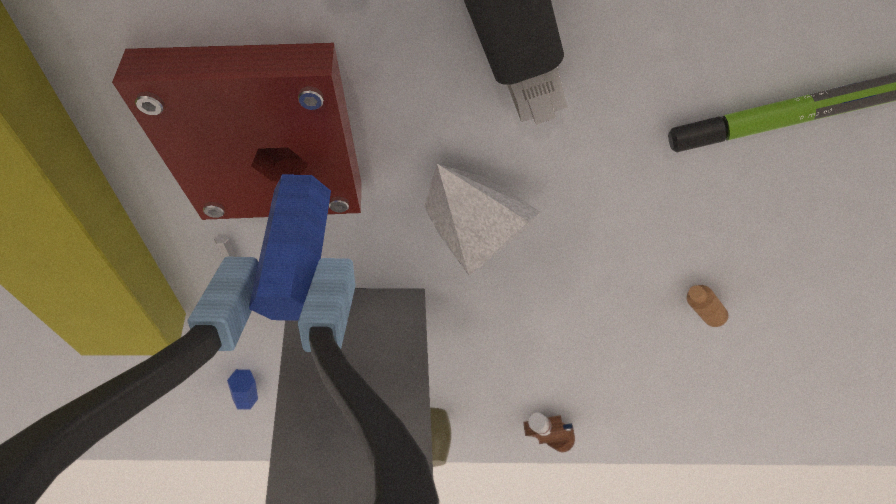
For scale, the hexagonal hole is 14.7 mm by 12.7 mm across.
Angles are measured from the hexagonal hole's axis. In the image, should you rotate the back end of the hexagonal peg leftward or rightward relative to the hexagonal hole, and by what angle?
Rightward, 3°
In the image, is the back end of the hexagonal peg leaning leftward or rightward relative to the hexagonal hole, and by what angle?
Leftward, 3°
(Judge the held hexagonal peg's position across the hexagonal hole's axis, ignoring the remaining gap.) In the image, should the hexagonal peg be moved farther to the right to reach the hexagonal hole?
No
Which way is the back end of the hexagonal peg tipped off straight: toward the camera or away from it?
The back end is tipped away from the camera.
